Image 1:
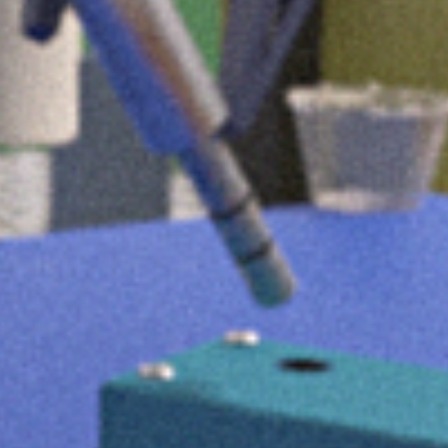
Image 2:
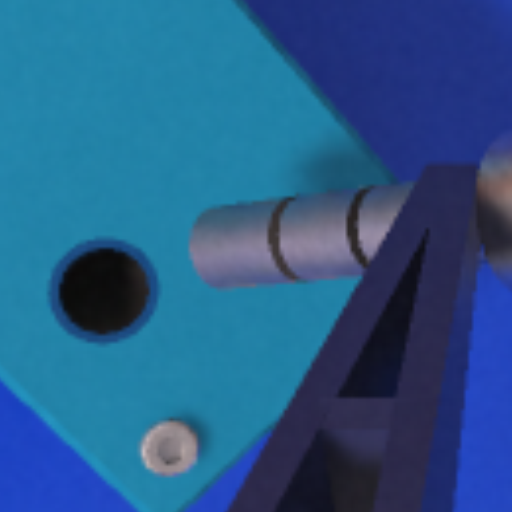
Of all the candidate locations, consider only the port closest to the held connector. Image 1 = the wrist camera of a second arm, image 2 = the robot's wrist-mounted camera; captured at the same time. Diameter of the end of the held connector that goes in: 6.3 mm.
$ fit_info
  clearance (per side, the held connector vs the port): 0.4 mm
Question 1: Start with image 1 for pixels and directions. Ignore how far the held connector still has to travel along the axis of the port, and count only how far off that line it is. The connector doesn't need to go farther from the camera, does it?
Yes, it does.
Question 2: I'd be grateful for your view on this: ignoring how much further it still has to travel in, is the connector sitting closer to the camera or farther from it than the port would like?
closer
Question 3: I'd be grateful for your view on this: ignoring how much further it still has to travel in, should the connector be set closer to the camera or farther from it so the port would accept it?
farther
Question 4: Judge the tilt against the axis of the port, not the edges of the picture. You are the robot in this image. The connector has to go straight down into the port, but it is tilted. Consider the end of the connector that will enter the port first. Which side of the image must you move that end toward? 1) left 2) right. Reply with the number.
1
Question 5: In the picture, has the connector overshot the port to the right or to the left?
It has overshot to the left.
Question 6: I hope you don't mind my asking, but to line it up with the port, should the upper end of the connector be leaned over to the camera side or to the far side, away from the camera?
Far side
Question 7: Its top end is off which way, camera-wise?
Toward the camera.
